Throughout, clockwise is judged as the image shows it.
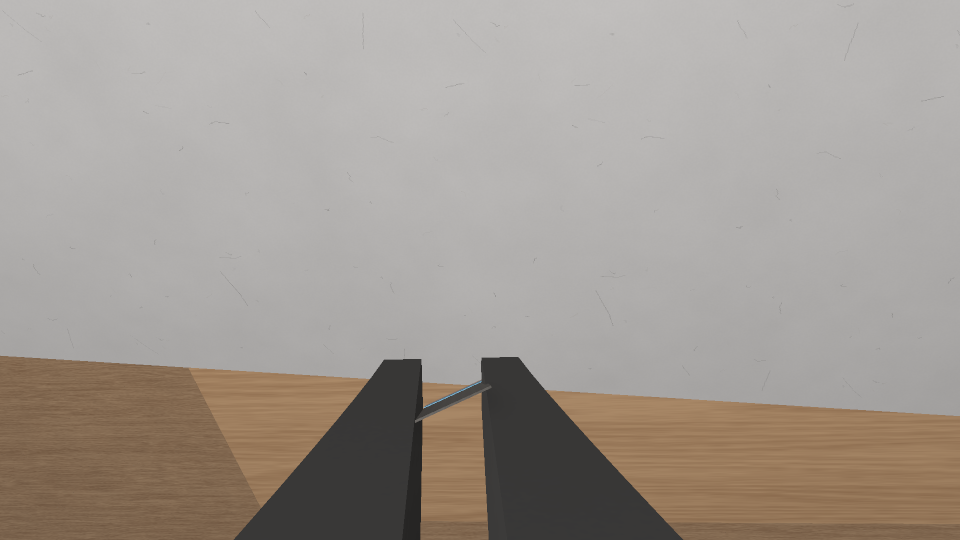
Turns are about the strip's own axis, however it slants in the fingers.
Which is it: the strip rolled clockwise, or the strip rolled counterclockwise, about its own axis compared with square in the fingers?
counterclockwise
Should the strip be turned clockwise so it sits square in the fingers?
yes
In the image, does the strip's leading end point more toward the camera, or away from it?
away
